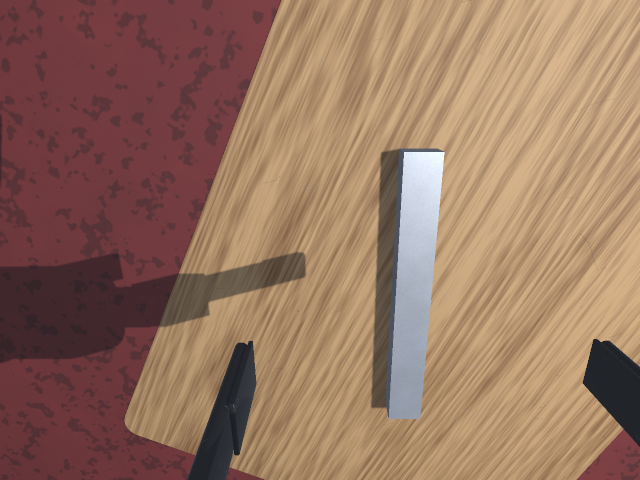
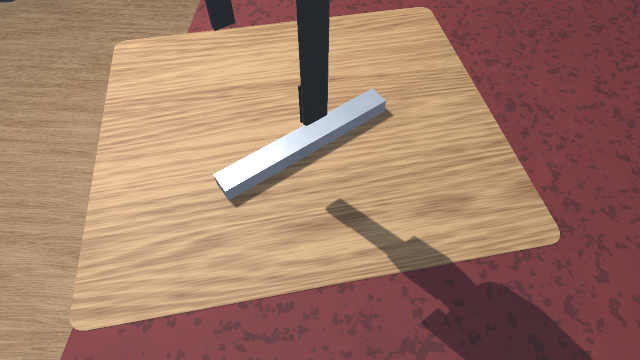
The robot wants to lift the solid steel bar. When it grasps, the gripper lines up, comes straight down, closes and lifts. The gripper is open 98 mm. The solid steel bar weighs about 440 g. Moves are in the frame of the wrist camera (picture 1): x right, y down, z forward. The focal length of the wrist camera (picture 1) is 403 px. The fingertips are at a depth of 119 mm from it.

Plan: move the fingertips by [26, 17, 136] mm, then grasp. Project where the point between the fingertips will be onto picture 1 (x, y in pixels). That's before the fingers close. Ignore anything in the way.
[407, 324]

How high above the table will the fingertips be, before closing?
9 mm

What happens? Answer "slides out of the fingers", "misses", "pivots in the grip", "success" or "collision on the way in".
success

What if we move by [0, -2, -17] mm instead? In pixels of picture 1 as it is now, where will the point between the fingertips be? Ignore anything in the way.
[436, 376]

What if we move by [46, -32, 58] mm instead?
[492, 248]

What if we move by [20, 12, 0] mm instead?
[485, 402]

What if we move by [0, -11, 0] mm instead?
[420, 326]

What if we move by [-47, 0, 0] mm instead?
[261, 361]

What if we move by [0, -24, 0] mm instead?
[419, 282]

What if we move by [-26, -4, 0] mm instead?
[330, 346]
